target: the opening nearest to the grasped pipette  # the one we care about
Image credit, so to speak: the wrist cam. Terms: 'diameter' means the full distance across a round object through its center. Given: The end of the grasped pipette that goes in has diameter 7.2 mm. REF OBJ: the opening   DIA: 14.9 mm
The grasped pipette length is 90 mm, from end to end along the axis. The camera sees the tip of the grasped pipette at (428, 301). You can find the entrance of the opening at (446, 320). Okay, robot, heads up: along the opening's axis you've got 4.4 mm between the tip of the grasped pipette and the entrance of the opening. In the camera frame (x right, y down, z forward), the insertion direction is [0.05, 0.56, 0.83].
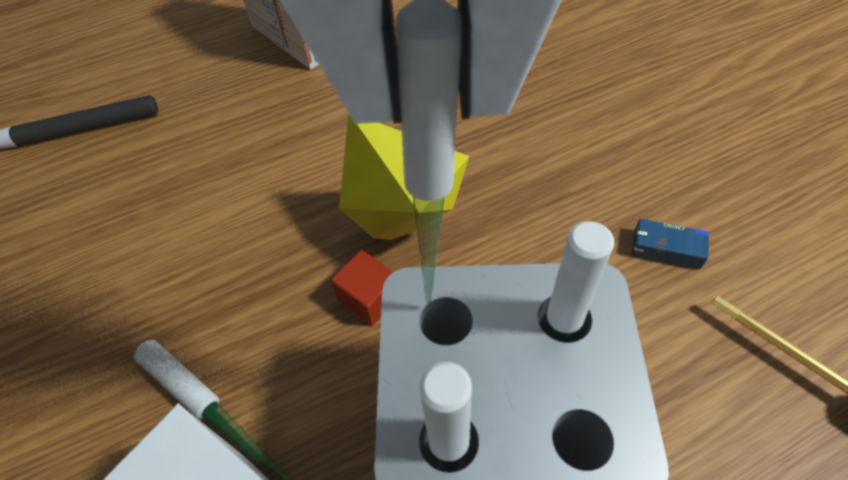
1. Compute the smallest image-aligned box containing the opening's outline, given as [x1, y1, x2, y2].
[419, 297, 472, 345]
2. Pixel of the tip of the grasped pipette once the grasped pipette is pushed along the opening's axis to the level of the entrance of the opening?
(429, 308)
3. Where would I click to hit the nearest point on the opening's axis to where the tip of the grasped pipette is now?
(445, 313)
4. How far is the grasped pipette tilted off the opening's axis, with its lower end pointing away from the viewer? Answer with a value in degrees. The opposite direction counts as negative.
0
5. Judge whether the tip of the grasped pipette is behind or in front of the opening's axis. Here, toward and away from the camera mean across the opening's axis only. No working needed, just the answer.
behind
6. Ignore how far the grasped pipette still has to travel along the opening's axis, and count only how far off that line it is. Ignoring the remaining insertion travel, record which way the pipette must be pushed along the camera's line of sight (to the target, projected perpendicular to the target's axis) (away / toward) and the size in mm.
Toward, 4.2 mm
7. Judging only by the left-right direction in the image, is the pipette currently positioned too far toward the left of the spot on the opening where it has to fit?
Yes
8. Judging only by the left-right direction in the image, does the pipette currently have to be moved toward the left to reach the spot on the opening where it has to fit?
No
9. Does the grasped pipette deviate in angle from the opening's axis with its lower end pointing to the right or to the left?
left
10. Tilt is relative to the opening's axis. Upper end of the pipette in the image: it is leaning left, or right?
right
